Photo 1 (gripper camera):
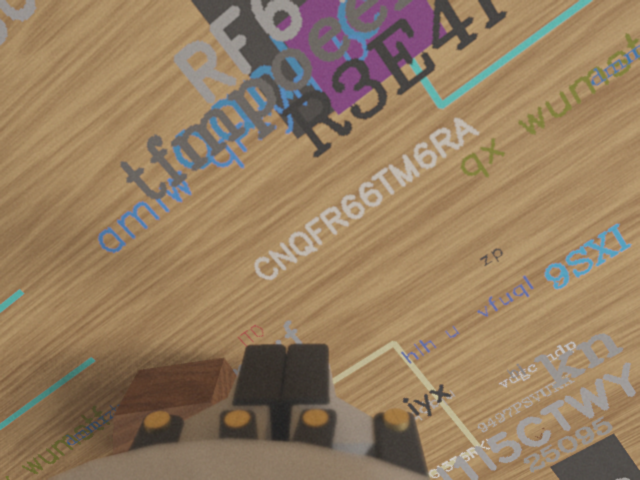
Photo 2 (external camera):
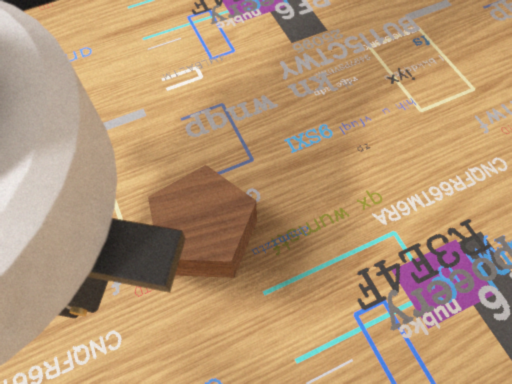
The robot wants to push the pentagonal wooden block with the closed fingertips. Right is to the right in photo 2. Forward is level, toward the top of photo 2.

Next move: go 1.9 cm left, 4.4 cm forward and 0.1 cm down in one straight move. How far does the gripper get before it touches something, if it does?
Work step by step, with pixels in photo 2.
Path of the gripper's tip: (60, 290) to (37, 182)
Height above the table: 4.3 cm to 4.1 cm
Nothing is in the way.
Answer: All the way
